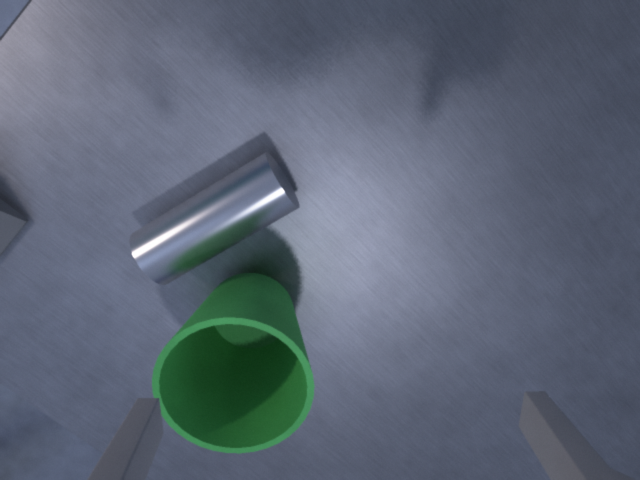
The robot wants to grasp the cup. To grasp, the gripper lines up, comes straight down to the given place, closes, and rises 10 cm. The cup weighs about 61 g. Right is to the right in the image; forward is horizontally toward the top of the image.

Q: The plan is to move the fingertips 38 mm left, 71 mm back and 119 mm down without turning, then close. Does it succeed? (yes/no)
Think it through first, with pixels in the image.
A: Open fingertips: (167, 377) and (349, 374)
Their height above the table: 50 mm
Way in: clear.
The fingers overlap it by 30 mm from their tips.
Width at the pads: 76 mm
Once gripped, the pads press on it about 10° from head-on.
Weight: about 61 g
Center of mass: (244, 342), 14 mm horizontally from the middle of where it's gripped
The pads can hold that.
Answer: yes

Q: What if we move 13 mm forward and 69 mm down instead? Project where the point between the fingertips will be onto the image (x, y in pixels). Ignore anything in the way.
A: (331, 272)

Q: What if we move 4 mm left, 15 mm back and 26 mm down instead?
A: (324, 399)
